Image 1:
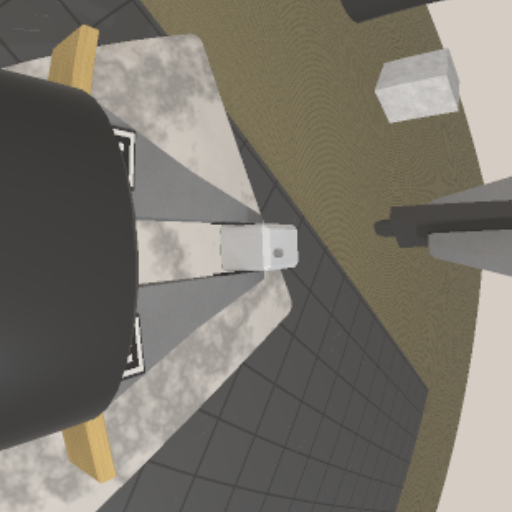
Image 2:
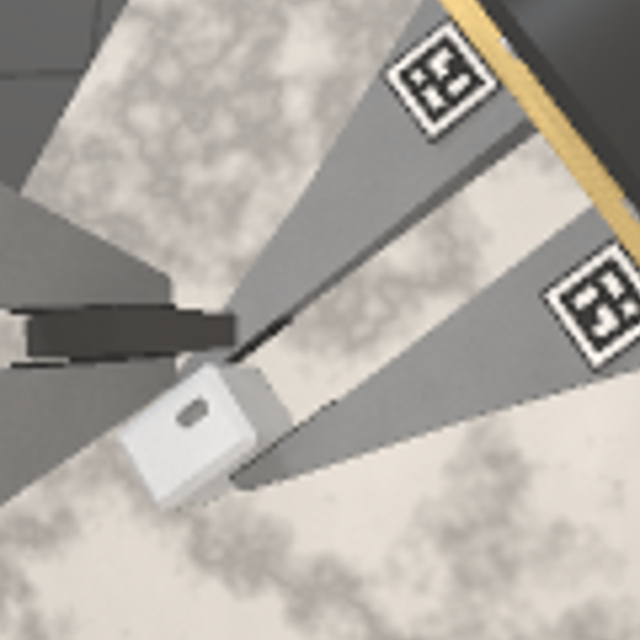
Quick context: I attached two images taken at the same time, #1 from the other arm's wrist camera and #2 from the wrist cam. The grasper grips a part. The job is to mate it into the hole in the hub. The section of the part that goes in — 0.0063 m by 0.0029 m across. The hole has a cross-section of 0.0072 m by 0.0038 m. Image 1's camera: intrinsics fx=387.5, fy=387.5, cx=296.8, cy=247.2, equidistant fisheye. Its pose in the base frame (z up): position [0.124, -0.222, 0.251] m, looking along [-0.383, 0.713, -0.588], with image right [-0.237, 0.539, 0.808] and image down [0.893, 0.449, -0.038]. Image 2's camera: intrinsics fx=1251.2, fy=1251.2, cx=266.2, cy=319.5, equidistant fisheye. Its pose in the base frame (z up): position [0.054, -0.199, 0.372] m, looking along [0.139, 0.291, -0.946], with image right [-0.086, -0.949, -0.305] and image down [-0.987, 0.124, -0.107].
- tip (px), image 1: (375, 229)
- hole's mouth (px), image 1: (278, 253)
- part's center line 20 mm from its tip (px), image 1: (451, 225)
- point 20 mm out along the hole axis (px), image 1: (324, 251)
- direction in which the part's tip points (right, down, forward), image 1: [-0.89, 0.03, 0.45]
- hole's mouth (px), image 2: (192, 413)
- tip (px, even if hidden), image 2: (214, 335)
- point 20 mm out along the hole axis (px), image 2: (139, 415)
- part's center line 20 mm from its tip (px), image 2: (139, 333)
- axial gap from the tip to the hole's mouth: 49 mm
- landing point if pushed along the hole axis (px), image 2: (338, 344)
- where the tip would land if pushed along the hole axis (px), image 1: (228, 237)

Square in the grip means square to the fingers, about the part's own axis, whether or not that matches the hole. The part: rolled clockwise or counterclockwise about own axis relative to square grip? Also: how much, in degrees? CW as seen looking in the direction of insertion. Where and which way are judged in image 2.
Hard to tell from this view: somewhere between 1.0° clockwise and 33.0° counterclockwise. A closer look or another angle would help.

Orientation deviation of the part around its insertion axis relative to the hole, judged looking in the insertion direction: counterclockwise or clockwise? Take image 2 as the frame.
clockwise

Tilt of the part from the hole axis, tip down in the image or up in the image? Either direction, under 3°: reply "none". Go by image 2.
none

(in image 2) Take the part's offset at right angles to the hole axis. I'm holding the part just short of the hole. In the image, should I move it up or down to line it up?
down

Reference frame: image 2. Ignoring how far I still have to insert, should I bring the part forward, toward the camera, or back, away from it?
I should bring it back.

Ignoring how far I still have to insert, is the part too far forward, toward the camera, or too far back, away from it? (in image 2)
It's too far forward.
